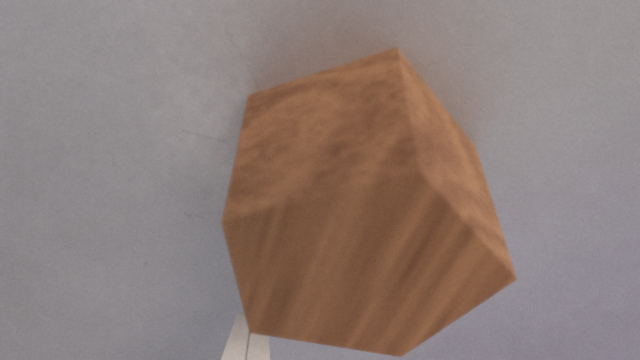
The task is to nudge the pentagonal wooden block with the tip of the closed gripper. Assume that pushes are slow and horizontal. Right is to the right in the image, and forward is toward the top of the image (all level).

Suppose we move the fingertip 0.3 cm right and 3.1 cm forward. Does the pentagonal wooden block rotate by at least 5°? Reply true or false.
true
